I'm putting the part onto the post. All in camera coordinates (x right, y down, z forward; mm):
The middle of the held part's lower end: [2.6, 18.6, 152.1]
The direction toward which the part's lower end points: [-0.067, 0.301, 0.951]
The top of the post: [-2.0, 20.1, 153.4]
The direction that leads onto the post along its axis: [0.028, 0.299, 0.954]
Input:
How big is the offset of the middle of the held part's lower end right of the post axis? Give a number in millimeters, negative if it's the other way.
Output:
4.7

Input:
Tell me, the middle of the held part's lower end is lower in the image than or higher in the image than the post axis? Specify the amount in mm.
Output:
1.1 mm higher

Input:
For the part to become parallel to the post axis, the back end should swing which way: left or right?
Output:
left
